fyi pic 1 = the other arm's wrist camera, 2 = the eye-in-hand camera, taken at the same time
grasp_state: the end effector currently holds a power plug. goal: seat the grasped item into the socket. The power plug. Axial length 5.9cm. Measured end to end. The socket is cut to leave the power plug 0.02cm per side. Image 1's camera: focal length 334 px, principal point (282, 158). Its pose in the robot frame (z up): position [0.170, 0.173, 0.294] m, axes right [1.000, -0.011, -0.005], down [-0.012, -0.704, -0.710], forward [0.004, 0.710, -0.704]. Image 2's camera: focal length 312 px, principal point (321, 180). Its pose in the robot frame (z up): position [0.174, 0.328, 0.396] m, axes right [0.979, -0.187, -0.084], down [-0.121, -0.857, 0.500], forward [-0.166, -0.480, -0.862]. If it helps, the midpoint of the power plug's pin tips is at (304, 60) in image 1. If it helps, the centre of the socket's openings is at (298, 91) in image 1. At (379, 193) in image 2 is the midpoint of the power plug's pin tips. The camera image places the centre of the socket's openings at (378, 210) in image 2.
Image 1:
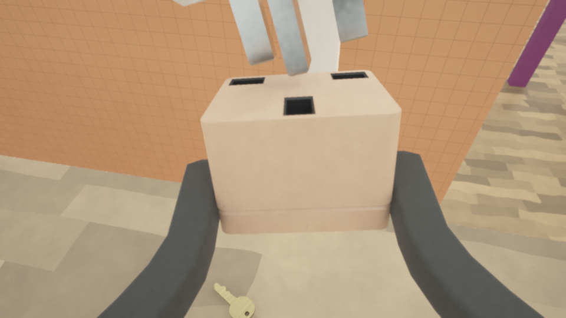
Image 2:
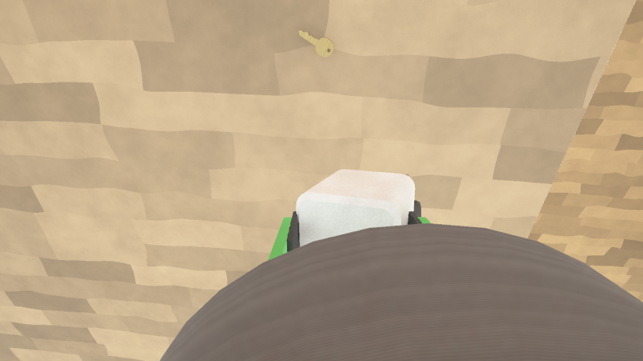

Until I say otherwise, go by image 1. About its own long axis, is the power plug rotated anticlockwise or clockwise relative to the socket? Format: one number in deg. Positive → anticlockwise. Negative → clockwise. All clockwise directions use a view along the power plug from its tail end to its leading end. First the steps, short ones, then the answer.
Across its leading end, its midline runs from (242, 75) to (371, 43)
Matched to the socket, that would run from (241, 77) to (370, 42)
So it's rolled about 7° clockwise
Final answer: -7
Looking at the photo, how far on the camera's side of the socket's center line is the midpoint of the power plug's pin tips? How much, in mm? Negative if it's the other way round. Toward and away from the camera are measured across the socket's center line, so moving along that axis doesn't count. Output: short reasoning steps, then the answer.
Image 1: leading end at (304, 60), socket at (298, 91)
Image 2: leading end at (379, 193), socket at (378, 210)
Let g be the gap along the axis, d the offset away from image 1's camera, and s the offset to the right in image 1
s ≈ 1.4 mm
In image 1 it looks 6.5 mm out along the axis: 0.95 g + 0.3 d = 6.5
In image 2 it looks -8.8 mm out along the axis: 0.34 g - 0.94 d - 0.1 s = -8.8
Solving: g = 3.5 mm, d = 10.5 mm
Final answer: -10.5
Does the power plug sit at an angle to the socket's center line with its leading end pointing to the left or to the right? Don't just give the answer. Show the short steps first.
Leading end at (304, 60)
10 mm back along its center line: (292, 11)
If it were straight, that would be at (302, 9)
The difference has a component of 10.3 px to the left
At about 5.02 px/mm, that's 10.3 / 5.02 = 2.1 mm
Its tail end leans asin(2.1 / 10) = 12° that way, so its leading end points to the right
Final answer: Right
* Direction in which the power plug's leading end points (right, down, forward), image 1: [0.27, 0.85, 0.45]
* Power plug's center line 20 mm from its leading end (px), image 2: (370, 205)
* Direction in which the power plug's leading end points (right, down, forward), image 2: [0.38, -0.25, 0.89]
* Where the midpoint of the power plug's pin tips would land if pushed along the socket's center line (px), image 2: (379, 191)
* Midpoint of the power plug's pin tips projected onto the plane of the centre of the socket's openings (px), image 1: (304, 76)
